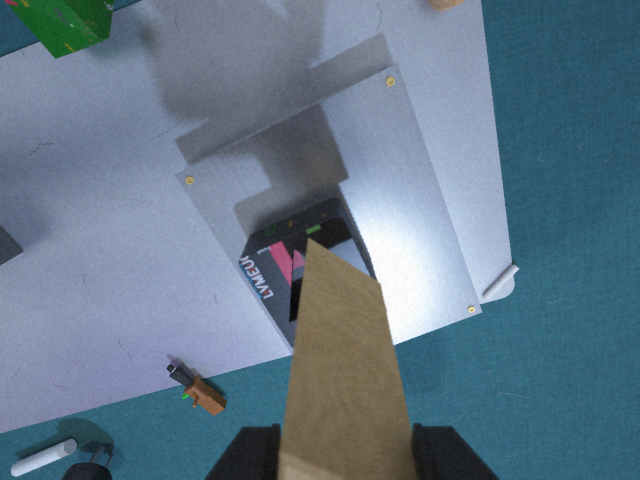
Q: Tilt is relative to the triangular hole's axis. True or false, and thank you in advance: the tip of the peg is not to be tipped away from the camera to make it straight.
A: False
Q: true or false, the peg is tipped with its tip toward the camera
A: true
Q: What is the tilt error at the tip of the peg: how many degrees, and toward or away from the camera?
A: 3° toward the camera
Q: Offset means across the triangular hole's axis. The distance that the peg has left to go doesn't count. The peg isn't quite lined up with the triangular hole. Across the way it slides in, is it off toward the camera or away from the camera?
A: toward
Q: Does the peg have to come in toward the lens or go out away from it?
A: out
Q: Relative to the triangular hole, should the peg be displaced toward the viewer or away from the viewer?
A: Away from the viewer
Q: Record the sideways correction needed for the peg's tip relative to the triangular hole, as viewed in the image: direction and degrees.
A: Left, 3°
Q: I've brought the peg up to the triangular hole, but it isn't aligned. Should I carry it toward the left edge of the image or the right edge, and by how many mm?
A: The left edge, 7 mm
